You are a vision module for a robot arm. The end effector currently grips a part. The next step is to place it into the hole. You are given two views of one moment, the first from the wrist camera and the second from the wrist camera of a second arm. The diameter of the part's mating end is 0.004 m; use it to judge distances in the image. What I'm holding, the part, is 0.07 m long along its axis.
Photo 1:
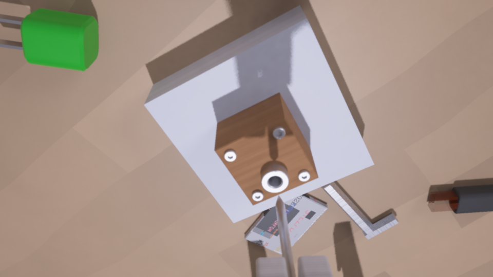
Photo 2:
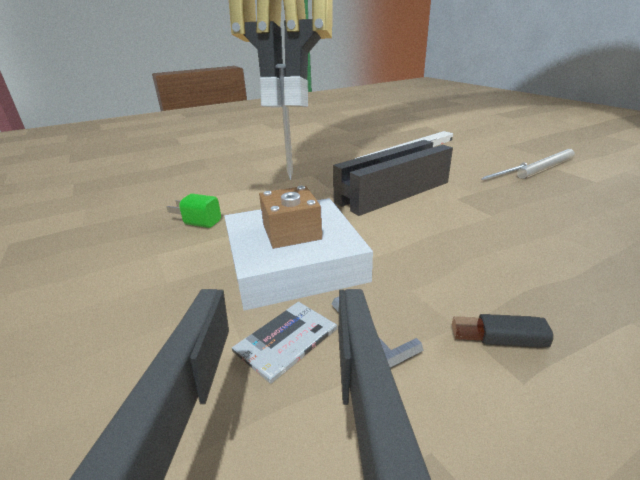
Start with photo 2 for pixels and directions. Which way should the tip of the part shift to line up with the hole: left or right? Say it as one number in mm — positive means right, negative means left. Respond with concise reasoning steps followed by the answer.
Tip at (290, 179), hole at (290, 195)
Gap along the axis ≈ 11.1 mm
Pushed straight in, it lands at (291, 195)
Its miss has a component of 1.4 px right
Scale that way ≈ 1.47 px/mm
Offset = 1.4 / 1.47 = 1.0 mm
Final answer: -1.0
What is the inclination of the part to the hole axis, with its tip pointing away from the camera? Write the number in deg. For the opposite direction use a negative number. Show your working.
If it were straight, the part would be seen about 69° from end-on
It's seen about 68° from end-on
Its back end leans 69 - 68 = 1° towards the camera, so its tip points away from the camera
Final answer: 1
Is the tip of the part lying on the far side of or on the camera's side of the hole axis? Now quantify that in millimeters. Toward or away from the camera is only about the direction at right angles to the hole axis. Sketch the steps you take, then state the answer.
Photo 2: tip at (290, 179), hole at (290, 195)
Photo 1: tip at (278, 195), hole at (275, 182)
Let g be the gap along the axis, d the offset away from photo 2's camera, and s the offset to the right in photo 2
s ≈ 1.0 mm
In photo 2 it looks 10.4 mm out along the axis: 0.92 g + 0.4 d = 10.4
In photo 1 it looks 6.2 mm out along the axis: 0.61 g - 0.78 d - 0.13 s = 6.2
Solving: g = 11.1 mm, d = 0.5 mm
Final answer: 0.5 mm to the far side
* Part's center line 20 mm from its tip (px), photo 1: (283, 227)
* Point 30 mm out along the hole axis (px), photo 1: (280, 227)
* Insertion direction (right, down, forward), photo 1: [-0.01, -0.52, 0.86]
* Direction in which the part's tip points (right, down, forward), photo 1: [-0.02, -0.52, 0.85]
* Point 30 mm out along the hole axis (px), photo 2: (286, 152)
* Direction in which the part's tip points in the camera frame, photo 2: [0.03, 0.86, 0.51]
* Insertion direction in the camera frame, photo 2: [0.04, 0.86, 0.51]
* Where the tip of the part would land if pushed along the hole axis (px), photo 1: (276, 180)
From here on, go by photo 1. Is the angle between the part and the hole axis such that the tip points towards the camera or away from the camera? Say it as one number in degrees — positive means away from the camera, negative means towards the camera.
0
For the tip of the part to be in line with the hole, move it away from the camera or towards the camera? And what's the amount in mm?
0.8 mm away
